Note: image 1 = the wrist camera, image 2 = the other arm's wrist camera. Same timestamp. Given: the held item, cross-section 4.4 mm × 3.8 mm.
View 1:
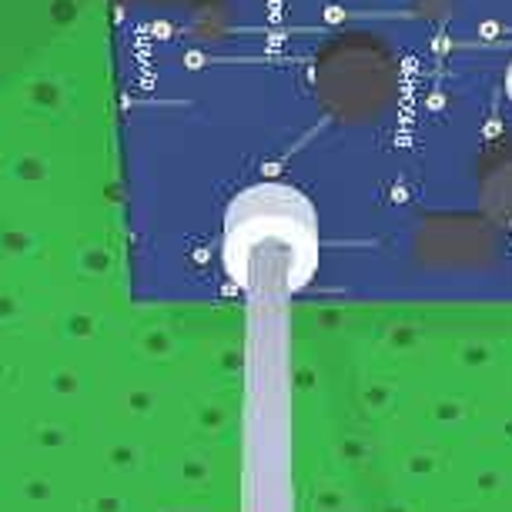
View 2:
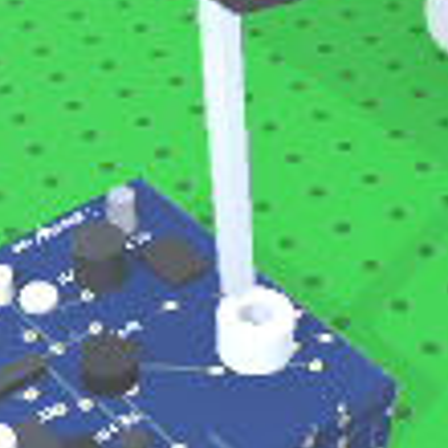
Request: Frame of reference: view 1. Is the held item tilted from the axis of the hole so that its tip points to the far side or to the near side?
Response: Far side
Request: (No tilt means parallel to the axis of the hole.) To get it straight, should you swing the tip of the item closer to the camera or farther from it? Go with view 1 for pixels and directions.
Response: closer
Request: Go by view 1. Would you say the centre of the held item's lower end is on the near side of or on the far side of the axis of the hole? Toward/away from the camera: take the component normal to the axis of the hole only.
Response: Near side
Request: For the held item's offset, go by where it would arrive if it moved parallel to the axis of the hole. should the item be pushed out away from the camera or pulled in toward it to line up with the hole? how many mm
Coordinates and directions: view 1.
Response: pushed out away from the camera, 3.3 mm
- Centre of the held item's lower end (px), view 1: (267, 266)
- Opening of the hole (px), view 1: (270, 259)
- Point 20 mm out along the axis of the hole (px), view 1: (271, 387)
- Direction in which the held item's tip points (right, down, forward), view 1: [0.00, -0.66, 0.75]
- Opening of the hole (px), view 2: (256, 311)
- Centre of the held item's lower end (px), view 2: (237, 286)
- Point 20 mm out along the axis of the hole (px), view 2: (259, 180)
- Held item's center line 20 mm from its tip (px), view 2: (227, 155)
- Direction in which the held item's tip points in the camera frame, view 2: [-0.02, 0.59, 0.81]
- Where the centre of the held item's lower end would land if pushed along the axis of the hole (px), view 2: (236, 324)
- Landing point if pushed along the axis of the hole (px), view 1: (267, 230)
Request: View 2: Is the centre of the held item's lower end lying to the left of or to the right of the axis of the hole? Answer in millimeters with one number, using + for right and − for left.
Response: -2.3
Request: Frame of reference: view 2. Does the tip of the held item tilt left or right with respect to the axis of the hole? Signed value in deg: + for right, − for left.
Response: 3
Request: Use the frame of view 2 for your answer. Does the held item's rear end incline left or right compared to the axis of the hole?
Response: Left
